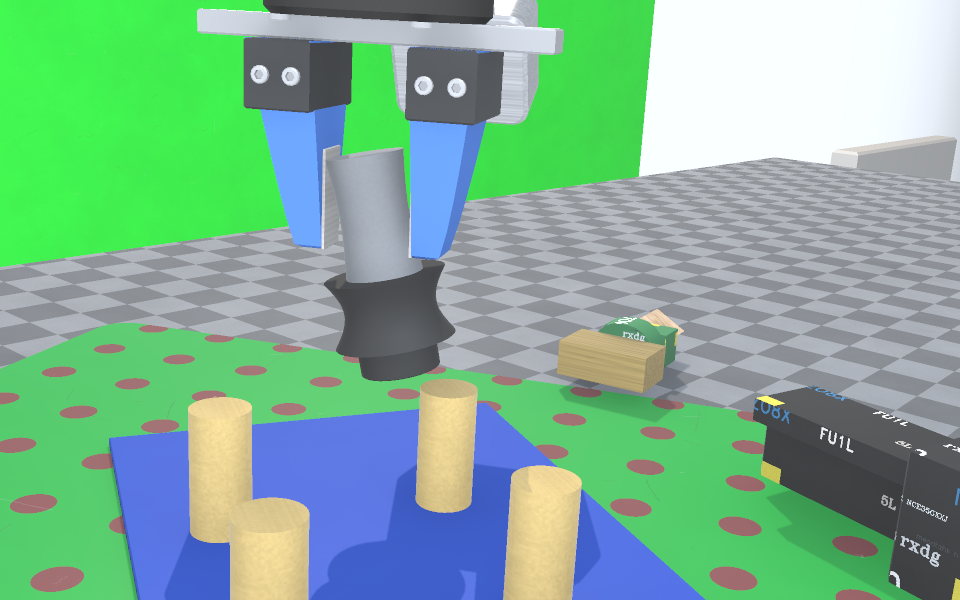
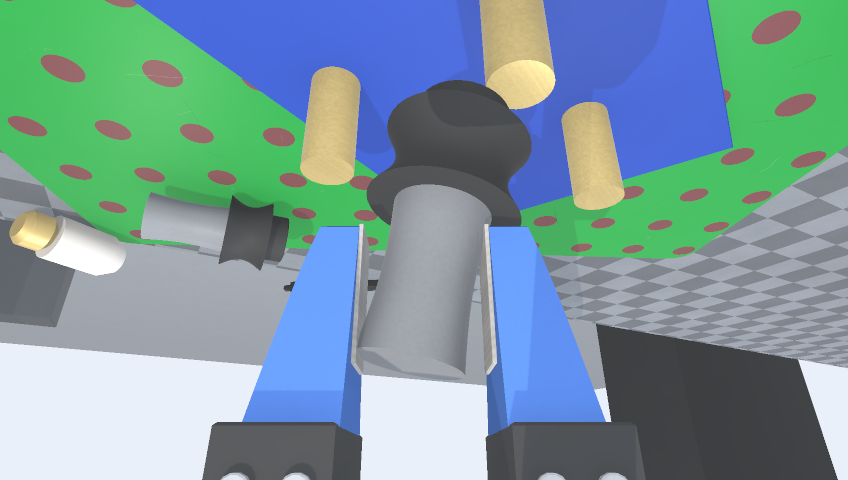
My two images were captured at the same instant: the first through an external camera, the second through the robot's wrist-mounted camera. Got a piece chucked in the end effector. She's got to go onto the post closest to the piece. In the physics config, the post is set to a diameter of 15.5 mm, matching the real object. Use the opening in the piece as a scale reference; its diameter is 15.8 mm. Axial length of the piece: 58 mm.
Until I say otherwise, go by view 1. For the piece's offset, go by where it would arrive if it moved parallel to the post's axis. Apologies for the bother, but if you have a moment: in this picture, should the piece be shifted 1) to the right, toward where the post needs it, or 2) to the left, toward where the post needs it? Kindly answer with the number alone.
1
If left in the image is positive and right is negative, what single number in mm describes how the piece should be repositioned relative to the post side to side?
-13 mm
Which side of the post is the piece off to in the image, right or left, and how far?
Left, 13 mm
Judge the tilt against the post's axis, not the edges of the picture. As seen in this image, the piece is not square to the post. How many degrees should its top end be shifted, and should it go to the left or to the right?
12 degrees, to the right
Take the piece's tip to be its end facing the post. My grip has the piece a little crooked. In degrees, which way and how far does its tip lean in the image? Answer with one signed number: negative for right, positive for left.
-12°
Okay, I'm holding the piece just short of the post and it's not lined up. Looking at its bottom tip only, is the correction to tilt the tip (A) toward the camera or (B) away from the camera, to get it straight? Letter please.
B
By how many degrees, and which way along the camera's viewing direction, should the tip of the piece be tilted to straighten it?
3° away from the camera
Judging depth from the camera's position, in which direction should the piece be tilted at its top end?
Toward the camera's position
